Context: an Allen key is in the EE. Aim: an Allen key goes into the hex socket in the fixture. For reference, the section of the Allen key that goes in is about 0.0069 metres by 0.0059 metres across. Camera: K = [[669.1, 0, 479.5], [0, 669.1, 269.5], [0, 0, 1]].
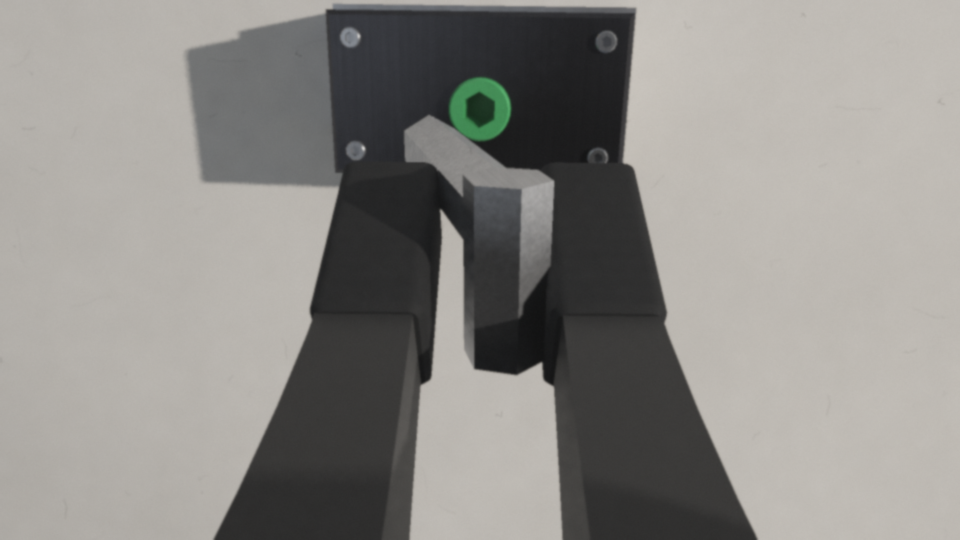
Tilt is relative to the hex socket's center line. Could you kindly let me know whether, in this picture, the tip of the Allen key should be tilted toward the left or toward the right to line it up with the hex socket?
The tip should be tilted toward the right.

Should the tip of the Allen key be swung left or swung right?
It should be swung right.

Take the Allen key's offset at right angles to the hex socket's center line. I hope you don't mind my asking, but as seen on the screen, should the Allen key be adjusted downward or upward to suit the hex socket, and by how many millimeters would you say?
Downward, 3.0 mm

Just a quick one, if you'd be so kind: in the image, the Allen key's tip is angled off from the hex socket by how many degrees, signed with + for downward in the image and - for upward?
-1.7°

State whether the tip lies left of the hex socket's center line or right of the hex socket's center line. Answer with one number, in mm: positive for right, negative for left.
0.1
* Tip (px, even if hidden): (429, 143)
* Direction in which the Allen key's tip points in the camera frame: [-0.25, -0.35, 0.90]

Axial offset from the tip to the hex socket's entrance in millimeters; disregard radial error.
Unclear from nearly end-on: probably 51 to 67 mm. A side view would settle it.
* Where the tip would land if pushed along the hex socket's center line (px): (479, 95)
